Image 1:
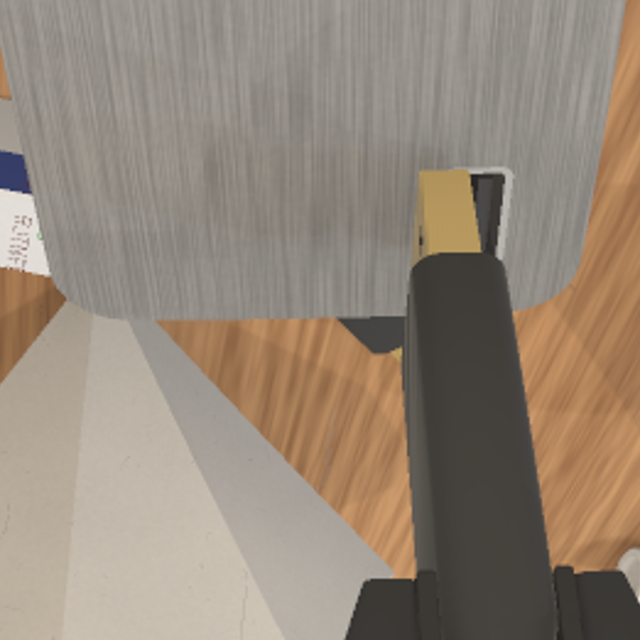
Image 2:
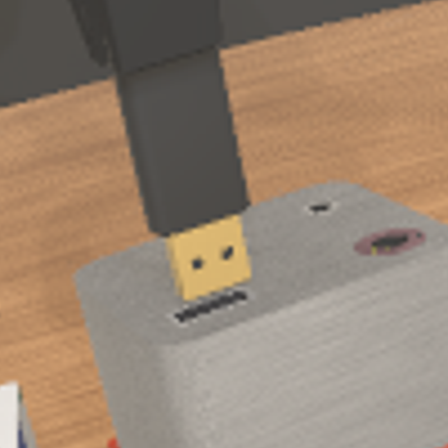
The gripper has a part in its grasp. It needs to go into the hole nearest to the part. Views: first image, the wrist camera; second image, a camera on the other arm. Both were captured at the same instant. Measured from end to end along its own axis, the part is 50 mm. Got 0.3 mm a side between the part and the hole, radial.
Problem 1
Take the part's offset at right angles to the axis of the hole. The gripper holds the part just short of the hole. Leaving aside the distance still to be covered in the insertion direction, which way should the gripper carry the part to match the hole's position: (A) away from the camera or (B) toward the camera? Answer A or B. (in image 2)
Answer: B
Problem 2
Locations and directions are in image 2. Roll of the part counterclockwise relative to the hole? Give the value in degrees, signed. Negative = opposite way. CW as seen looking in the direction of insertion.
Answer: -1
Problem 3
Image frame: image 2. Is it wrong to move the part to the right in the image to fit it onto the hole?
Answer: Yes
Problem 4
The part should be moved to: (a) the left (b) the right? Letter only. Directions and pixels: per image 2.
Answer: a
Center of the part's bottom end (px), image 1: [438, 216]
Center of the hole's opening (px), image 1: [473, 222]
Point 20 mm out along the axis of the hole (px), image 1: [497, 391]
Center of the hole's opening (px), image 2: [211, 305]
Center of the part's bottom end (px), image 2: [214, 286]
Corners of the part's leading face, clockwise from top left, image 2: [177, 295], [243, 272], [253, 278], [186, 302]
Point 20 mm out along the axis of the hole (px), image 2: [185, 190]
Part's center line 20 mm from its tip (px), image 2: [189, 172]
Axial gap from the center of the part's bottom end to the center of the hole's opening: 1.5 mm
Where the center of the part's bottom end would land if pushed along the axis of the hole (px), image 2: [216, 295]
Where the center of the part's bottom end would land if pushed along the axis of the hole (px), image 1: [437, 204]
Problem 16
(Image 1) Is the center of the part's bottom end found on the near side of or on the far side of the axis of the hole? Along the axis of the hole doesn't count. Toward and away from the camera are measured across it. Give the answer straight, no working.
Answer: Near side
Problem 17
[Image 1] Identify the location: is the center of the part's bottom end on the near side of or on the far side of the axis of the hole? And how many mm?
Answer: 3.0 mm to the near side
